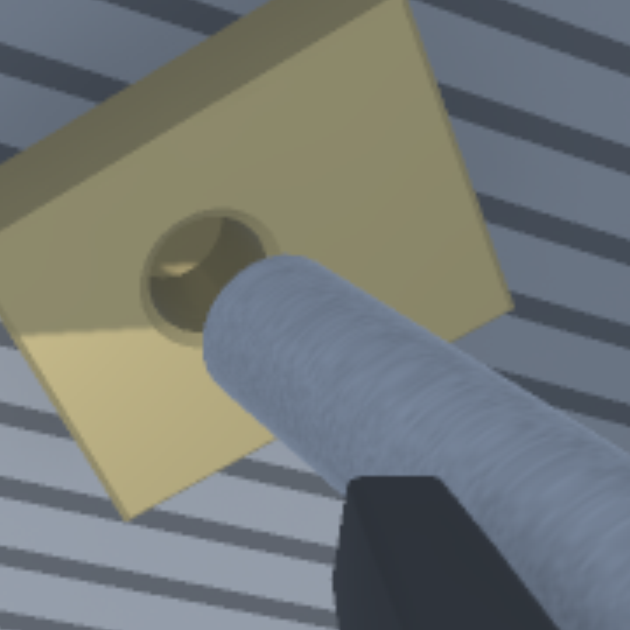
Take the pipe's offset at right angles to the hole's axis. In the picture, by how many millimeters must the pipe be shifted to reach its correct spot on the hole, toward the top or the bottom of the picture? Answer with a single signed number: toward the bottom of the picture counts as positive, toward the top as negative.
+9.4 mm

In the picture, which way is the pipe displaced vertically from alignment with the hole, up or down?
Up

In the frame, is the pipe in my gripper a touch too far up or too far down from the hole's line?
up

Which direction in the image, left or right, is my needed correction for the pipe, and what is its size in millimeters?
Right, 5.6 mm

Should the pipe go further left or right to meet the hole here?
right

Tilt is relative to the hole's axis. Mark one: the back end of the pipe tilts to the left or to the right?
right

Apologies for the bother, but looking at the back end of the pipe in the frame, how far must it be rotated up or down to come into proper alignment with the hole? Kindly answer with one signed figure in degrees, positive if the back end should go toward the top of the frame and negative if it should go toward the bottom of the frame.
-2°
